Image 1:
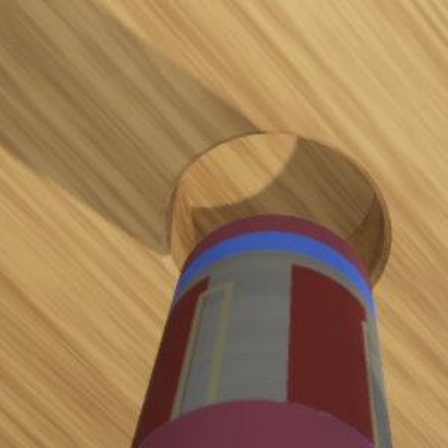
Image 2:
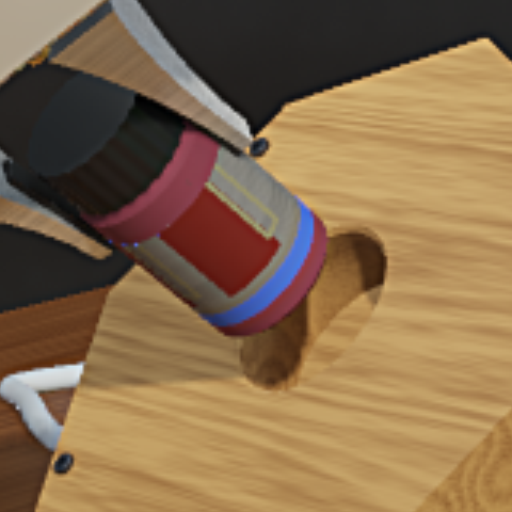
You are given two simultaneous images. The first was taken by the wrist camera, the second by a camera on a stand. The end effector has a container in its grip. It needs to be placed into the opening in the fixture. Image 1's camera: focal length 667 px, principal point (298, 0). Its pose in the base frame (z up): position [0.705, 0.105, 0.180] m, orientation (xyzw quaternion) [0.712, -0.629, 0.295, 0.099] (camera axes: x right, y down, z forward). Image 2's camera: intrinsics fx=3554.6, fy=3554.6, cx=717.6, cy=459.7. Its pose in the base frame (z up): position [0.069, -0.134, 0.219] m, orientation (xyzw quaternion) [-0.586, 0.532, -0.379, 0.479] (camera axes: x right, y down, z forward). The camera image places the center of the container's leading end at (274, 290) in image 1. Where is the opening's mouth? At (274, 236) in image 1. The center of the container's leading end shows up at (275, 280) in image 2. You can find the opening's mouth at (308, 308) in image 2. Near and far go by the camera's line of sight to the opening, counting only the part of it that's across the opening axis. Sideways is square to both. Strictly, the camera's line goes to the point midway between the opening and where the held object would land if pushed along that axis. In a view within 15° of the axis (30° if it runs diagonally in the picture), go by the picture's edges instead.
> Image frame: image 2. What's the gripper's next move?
It's lined up and straight, so push it straight in.
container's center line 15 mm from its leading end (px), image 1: (268, 374)
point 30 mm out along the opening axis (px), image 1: (260, 395)
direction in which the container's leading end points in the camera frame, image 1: [0.02, -0.27, 0.96]
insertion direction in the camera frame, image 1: [0.02, -0.28, 0.96]
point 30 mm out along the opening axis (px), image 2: (201, 217)
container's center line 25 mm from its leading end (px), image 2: (185, 202)
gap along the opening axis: 10 mm
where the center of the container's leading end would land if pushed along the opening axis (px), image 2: (312, 311)
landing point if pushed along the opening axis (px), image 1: (278, 245)
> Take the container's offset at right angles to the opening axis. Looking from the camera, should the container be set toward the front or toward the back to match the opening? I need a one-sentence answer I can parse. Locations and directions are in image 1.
It should be set toward the front.
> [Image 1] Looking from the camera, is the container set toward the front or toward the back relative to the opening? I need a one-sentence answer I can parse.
It is set toward the back.
